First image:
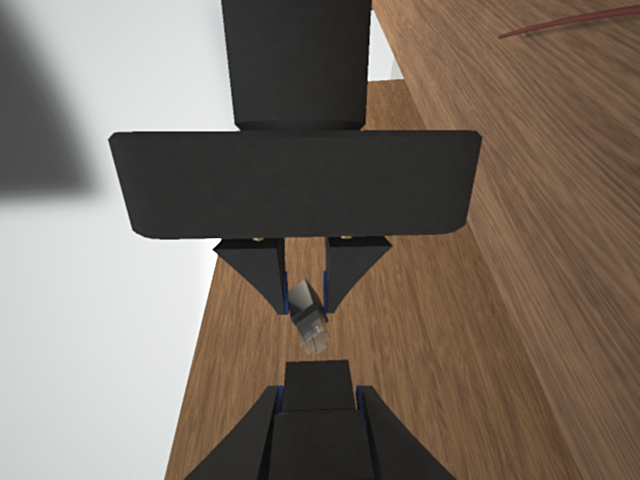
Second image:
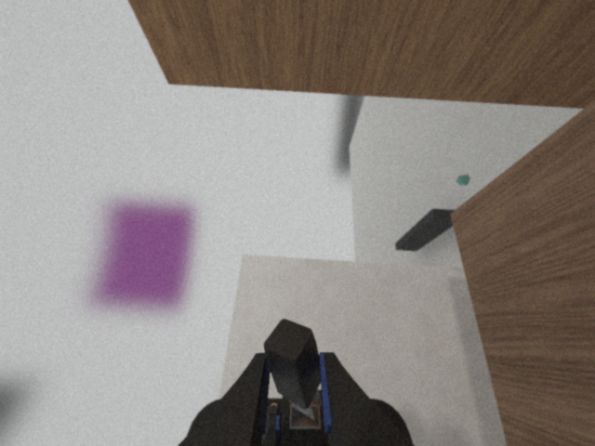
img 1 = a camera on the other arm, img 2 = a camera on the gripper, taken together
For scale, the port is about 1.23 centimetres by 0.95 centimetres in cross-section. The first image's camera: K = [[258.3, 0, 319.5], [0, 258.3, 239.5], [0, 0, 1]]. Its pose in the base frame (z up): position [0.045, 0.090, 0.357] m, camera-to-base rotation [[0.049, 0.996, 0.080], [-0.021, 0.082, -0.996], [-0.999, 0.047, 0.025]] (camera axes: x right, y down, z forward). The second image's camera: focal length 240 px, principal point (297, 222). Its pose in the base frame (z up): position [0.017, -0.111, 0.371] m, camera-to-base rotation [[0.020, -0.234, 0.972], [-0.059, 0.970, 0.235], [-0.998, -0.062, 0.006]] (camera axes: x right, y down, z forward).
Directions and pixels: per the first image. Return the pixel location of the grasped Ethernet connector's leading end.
(316, 342)
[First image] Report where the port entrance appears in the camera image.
(317, 379)
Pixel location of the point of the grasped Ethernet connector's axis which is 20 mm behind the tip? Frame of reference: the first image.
(308, 315)
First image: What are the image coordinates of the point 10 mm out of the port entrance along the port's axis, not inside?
(316, 355)
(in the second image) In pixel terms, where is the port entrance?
(305, 416)
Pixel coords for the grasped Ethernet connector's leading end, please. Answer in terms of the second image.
(305, 404)
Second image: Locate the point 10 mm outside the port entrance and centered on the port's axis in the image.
(305, 409)
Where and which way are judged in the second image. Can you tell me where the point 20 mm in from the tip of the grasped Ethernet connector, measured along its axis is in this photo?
(298, 376)
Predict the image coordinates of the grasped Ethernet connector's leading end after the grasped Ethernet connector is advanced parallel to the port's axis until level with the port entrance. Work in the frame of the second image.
(305, 417)
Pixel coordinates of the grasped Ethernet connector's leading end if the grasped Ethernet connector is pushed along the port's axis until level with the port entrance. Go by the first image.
(317, 379)
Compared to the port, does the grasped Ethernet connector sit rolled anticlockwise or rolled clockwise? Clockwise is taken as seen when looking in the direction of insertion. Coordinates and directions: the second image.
Clockwise
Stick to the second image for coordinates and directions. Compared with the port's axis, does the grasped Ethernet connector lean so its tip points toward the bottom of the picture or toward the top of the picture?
Down
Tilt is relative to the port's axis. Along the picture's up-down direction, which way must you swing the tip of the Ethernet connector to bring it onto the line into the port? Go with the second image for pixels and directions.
Upward
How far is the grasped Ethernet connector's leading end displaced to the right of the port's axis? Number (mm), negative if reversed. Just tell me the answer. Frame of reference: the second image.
0.0
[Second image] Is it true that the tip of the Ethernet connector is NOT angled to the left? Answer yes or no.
yes
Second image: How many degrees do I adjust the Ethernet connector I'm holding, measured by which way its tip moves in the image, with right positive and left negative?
-9.4°
